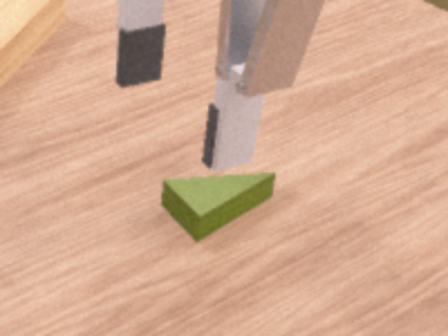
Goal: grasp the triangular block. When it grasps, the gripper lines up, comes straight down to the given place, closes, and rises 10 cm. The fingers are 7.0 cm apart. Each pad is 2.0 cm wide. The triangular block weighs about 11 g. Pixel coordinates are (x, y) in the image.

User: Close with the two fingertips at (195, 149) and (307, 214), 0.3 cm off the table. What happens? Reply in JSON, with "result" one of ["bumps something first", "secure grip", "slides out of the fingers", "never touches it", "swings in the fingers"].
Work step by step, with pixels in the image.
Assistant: Way in: clear.
The fingers overlap it by 1.1 cm from their tips.
Width at the pads: 0.7 cm
Once gripped, the pads press on it about 15° from head-on.
Weight: about 11 g
Center of mass: (212, 201), 2.8 cm horizontally from the middle of where it's gripped
The pads can hold that.
Answer: {"result": "secure grip"}
